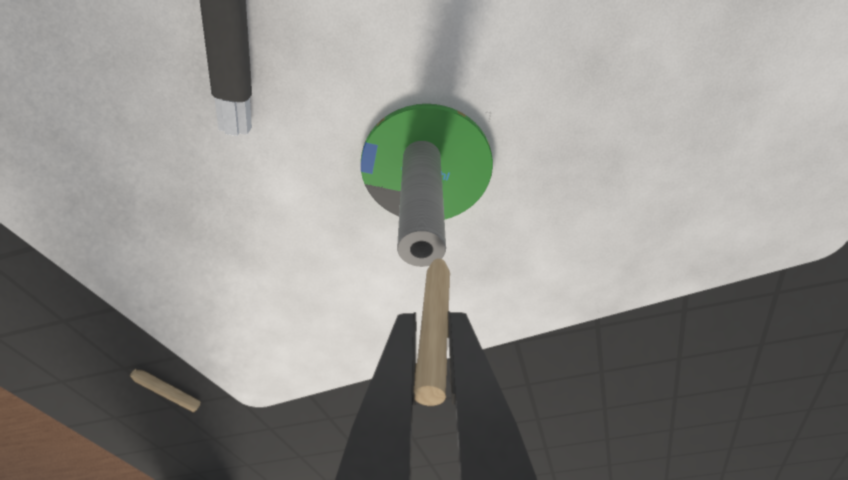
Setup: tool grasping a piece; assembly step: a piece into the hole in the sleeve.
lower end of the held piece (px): [439, 264]
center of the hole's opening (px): [421, 249]
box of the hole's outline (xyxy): [409, 240, 433, 258]
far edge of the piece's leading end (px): [439, 269]
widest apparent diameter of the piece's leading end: 14 px
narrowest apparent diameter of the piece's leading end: 11 px
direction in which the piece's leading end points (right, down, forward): [0.06, -0.59, 0.80]
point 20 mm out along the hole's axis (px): [421, 292]
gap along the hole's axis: 4.4 mm
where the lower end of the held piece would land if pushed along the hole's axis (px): [438, 255]
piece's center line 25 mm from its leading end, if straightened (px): [441, 321]
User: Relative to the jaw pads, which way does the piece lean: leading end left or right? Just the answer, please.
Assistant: right
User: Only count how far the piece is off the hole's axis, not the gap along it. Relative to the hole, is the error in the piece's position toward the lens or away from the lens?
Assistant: Away from the lens
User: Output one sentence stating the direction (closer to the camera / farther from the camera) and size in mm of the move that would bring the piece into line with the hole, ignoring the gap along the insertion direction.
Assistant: Move it 2.9 mm closer to the camera.
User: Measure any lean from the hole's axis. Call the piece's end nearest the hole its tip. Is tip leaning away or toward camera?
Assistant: away
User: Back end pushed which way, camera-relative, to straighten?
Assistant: Away from the camera.
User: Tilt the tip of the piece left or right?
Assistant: Left
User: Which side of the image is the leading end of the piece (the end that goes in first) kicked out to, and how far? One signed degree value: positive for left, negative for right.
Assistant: -4°
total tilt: 6 degrees
